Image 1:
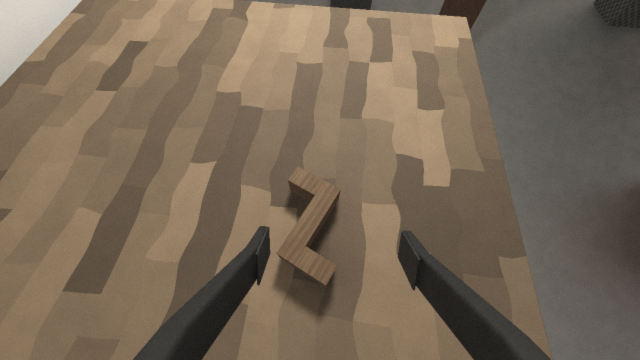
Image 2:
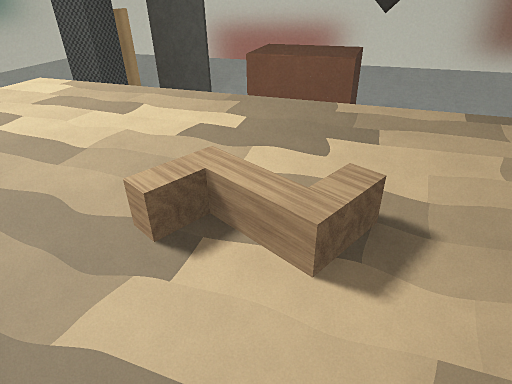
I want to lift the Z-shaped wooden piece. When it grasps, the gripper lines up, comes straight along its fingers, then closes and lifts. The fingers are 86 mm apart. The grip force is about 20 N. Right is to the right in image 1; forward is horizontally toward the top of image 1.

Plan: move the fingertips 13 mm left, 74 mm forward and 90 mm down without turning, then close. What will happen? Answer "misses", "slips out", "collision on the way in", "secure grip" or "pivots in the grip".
secure grip

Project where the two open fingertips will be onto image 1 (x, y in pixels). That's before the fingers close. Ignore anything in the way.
(278, 192) and (354, 194)
